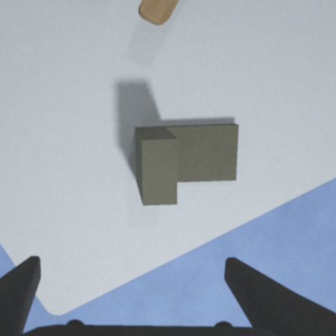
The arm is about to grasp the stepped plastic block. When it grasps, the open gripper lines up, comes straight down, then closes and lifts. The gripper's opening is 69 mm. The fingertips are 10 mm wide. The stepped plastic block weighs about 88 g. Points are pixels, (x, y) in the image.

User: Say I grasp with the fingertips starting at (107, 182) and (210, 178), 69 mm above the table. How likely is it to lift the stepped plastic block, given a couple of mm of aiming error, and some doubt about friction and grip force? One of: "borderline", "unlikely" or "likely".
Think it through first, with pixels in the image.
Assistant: Way in: clear.
Between the pads: nothing. They close 9 mm short of it.
Answer: unlikely
